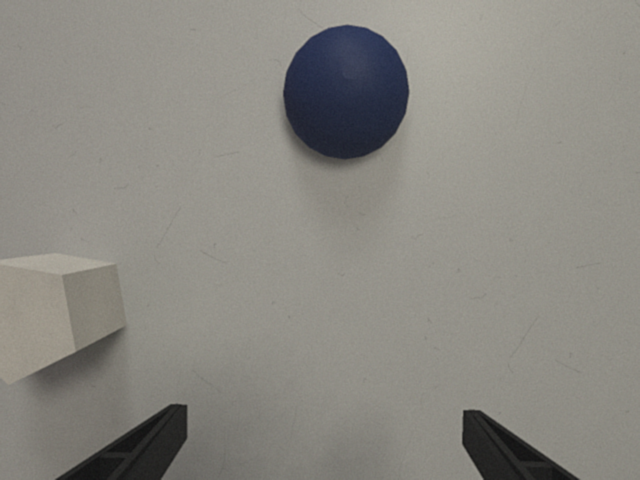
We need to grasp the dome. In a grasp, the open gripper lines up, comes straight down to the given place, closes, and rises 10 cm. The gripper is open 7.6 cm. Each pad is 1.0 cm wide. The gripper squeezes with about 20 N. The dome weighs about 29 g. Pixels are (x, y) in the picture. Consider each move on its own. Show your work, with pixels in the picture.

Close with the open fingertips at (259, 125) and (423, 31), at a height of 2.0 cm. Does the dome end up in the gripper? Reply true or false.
Way in: clear.
The fingers overlap it by 0.9 cm from their tips.
They meet a corner or a slope.
That's too steep for friction to hold.
Answer: false

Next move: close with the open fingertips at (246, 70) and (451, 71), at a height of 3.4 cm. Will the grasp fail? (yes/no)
Way in: clear.
Between the pads: nothing. They close 0.5 cm short of it.
Answer: yes
